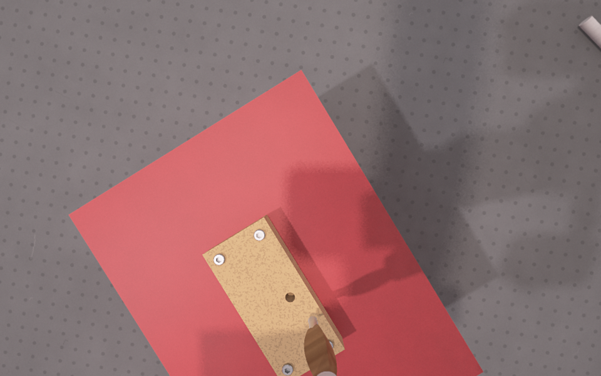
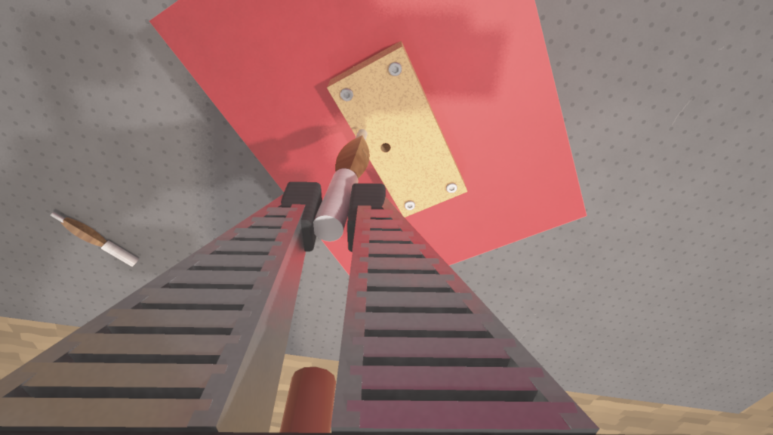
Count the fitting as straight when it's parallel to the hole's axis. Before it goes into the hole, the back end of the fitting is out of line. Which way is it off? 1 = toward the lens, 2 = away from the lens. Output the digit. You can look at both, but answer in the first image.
2
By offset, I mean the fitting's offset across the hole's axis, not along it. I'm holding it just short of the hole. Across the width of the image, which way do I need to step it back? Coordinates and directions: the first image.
To the left.
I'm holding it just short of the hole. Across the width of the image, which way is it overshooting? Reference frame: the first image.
To the right.
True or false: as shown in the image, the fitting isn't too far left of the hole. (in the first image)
True
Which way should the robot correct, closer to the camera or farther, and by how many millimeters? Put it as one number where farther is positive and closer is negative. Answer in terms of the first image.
-7.4 mm
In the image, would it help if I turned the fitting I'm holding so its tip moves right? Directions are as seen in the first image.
Yes
